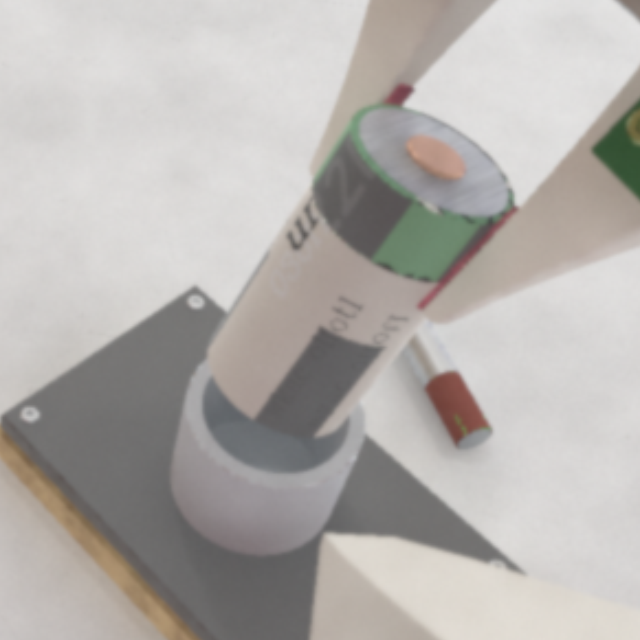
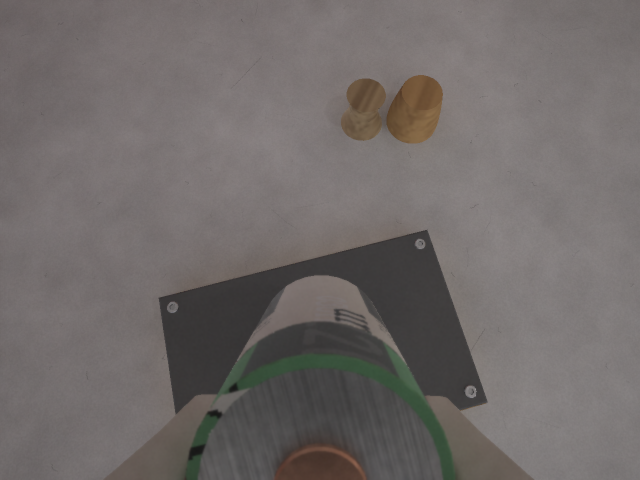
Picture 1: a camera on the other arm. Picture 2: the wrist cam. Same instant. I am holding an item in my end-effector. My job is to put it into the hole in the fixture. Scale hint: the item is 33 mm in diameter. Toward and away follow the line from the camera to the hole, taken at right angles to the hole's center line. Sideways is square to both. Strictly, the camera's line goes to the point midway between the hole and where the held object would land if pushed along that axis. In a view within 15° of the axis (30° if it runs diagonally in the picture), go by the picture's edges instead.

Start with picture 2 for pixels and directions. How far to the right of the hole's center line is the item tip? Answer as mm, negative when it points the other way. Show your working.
Tip at (321, 335), hole at (324, 349)
Gap along the axis ≈ 16.2 mm
Pushed straight in, it lands at (321, 337)
Its miss has a component of 3.0 px to the left
Scale that way ≈ 3.23 px/mm
Offset = 3.0 / 3.23 = 0.9 mm
Answer: -0.9

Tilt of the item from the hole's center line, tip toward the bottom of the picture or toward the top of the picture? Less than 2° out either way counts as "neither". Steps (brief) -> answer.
Tip at (321, 335)
50 mm back along its center line: (320, 437)
If it were straight, that would be at (321, 318)
The difference has a component of 119.6 px toward the bottom of the picture
At about 7.01 px/mm, that's 119.6 / 7.01 = 17.1 mm
Its top leans asin(17.1 / 50) = 20° that way, so its tip points toward the top of the picture
Answer: Up

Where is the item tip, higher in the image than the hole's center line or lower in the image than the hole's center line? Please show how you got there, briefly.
Tip at (321, 335), hole at (324, 349)
Gap along the axis ≈ 16.2 mm
Pushed straight in, it lands at (321, 337)
Its miss has a component of 11.9 px toward the top of the picture
Scale that way ≈ 3.34 px/mm
Offset = 11.9 / 3.34 = 3.6 mm
Answer: Higher

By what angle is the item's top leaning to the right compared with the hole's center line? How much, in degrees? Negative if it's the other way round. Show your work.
Tip at (321, 335)
50 mm back along its center line: (320, 437)
If it were straight, that would be at (321, 318)
The difference has a component of 0.5 px to the left
At about 6.63 px/mm, that's 0.5 / 6.63 = 0.1 mm
Its top leans asin(0.1 / 50) = 0° that way
Answer: 0
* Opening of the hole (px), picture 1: (275, 410)
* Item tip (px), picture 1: (277, 378)
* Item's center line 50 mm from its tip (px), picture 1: (401, 205)
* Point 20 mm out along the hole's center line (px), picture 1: (292, 359)
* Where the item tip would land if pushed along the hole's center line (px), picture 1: (264, 418)

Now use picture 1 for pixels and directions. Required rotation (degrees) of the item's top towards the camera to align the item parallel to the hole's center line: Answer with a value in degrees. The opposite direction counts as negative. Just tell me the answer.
15

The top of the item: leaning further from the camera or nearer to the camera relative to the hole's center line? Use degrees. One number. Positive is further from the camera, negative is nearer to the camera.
15
